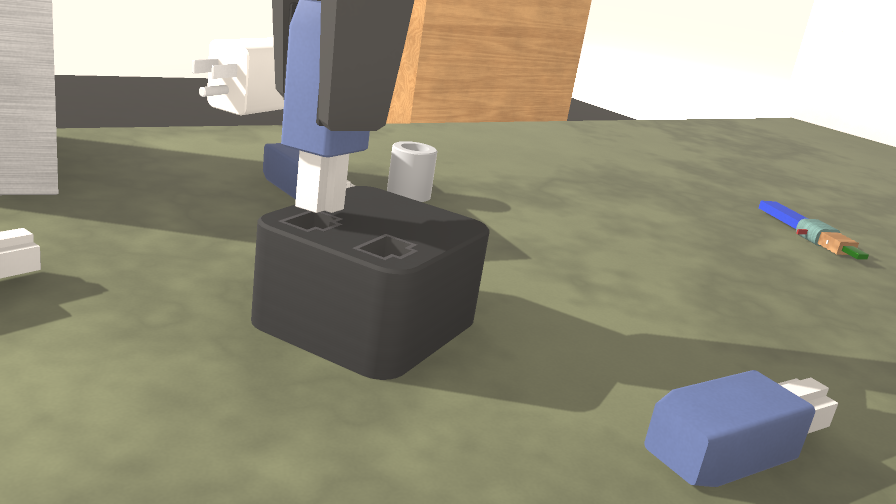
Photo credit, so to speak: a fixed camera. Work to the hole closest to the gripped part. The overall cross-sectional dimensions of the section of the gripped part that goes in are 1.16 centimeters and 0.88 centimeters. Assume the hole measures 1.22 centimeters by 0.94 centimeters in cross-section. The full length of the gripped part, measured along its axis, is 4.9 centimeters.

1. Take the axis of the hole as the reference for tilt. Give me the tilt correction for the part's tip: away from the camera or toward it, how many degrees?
Away from the camera, 3.0°
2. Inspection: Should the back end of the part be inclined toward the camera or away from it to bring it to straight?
The back end should be inclined 3.0° toward the camera.
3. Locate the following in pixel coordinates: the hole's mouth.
[311, 220]
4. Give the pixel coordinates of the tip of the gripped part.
[320, 206]
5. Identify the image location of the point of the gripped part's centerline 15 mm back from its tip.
[325, 148]
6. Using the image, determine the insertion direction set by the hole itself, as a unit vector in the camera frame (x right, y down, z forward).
[-0.15, 0.92, 0.36]
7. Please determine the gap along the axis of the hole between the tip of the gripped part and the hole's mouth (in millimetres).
3.1 mm
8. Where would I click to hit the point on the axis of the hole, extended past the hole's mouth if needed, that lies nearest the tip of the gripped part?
[312, 208]
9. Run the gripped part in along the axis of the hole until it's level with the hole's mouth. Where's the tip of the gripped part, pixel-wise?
[319, 217]
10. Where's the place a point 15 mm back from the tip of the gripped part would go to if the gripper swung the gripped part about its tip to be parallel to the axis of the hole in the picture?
[325, 148]
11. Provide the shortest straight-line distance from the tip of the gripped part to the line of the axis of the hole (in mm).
3.1 mm
